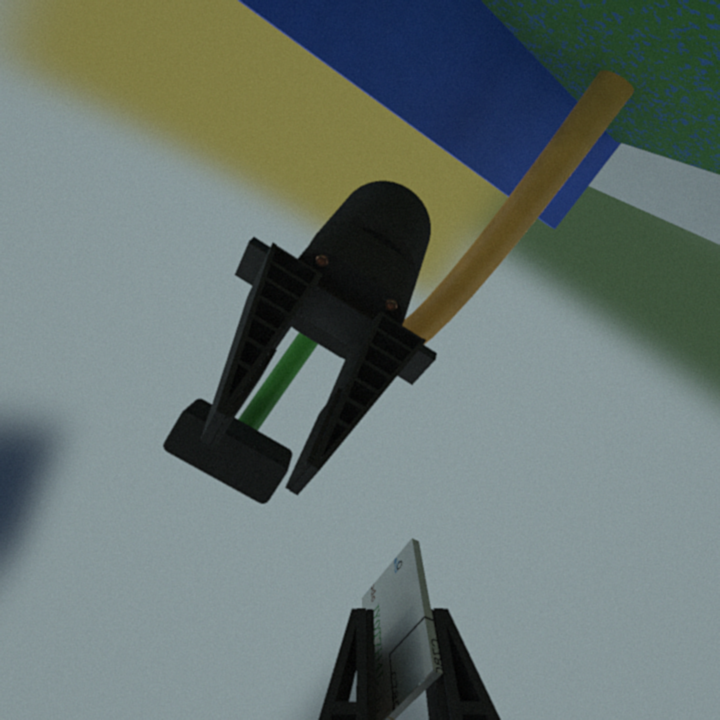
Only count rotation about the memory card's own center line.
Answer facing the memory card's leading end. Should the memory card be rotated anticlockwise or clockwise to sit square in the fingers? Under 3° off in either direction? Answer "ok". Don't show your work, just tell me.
clockwise
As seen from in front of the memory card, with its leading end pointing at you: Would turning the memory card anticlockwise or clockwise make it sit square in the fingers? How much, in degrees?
clockwise, 30.8°
